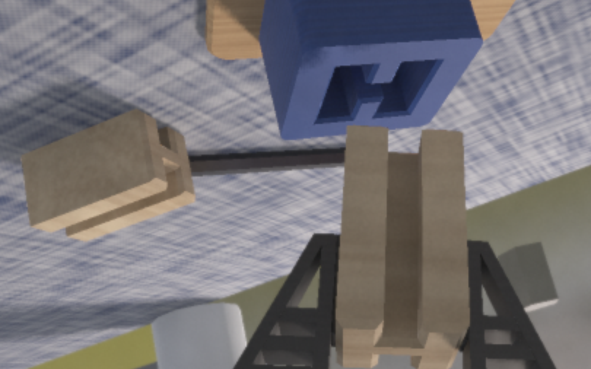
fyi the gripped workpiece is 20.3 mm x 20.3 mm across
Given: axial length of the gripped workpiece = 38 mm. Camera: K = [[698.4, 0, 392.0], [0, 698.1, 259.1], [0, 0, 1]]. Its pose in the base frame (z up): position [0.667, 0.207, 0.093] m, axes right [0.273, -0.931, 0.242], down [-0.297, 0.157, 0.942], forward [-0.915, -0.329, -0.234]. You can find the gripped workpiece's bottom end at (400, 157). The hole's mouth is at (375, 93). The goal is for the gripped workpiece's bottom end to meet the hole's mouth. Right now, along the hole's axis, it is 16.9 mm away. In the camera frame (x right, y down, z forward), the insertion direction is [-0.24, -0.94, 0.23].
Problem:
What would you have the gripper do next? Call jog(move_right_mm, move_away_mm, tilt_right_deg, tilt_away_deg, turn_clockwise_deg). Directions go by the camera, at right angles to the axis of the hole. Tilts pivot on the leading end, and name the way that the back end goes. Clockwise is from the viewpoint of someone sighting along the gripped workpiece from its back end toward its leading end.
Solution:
jog(-1.5, 5.4, 13, 15, 11)

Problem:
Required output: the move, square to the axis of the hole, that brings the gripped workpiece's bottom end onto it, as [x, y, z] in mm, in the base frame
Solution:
[-5.6, -0.7, 0.0]

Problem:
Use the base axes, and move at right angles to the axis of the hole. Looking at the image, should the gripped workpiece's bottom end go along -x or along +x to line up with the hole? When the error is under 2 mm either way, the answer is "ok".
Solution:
-x

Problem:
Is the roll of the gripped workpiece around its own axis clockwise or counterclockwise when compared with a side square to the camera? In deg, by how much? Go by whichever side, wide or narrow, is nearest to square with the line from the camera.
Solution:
4° clockwise

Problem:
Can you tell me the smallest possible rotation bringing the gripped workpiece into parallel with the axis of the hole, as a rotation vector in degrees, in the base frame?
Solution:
[18, -9, 0]

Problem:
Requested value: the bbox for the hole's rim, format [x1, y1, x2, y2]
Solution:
[318, 61, 438, 122]

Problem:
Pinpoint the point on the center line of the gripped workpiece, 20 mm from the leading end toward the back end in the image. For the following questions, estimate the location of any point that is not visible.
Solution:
(399, 251)

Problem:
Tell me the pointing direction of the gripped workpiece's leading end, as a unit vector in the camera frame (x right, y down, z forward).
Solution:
[0.02, -0.89, 0.46]

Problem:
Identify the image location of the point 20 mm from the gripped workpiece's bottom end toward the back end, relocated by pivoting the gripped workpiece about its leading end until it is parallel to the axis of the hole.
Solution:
(427, 257)

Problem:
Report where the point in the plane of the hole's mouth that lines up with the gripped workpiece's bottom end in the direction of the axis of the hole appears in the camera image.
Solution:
(379, 78)

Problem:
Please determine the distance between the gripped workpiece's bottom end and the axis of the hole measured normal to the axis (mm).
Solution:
5.6
